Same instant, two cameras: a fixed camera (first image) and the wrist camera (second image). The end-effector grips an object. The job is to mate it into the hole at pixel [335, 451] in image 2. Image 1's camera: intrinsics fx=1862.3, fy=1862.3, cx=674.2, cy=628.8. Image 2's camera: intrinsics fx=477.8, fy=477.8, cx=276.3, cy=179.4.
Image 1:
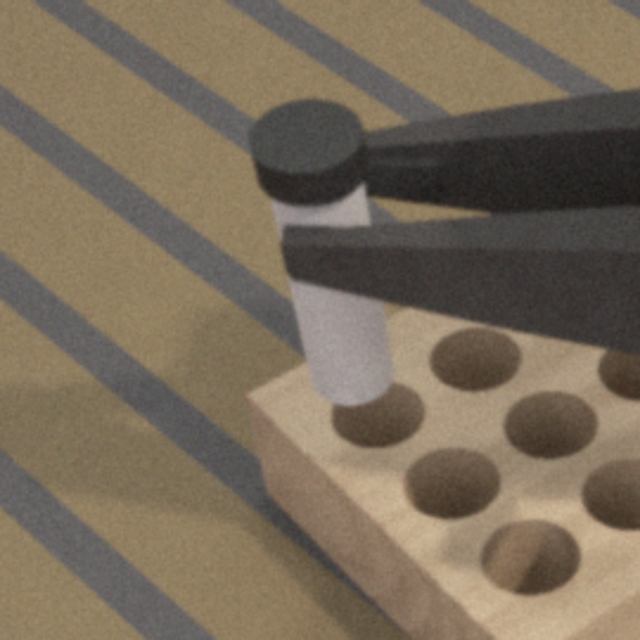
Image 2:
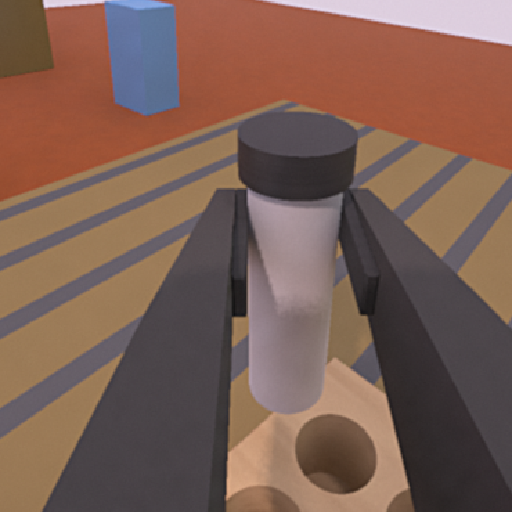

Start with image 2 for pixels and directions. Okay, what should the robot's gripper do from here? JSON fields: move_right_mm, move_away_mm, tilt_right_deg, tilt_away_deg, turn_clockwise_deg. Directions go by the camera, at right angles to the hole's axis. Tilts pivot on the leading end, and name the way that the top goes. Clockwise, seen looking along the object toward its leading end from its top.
{"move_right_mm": 14.0, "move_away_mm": 3.0, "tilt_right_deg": 2, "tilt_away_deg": 0, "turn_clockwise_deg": 0}
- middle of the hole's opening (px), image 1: (378, 414)
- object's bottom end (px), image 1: (353, 377)
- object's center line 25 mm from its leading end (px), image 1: (336, 288)
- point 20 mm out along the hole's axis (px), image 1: (368, 347)
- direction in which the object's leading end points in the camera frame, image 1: [0.00, 0.59, 0.81]
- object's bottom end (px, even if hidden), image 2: (286, 383)
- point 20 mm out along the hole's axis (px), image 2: (345, 399)
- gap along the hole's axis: 25.1 mm
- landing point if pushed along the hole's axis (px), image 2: (279, 450)
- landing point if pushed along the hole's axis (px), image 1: (367, 461)
